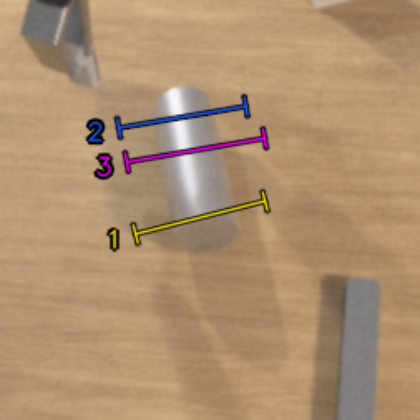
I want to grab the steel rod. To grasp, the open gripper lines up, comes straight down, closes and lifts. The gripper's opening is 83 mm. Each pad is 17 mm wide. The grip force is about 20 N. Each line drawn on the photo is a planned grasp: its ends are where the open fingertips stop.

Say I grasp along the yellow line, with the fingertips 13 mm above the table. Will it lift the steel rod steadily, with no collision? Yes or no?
No
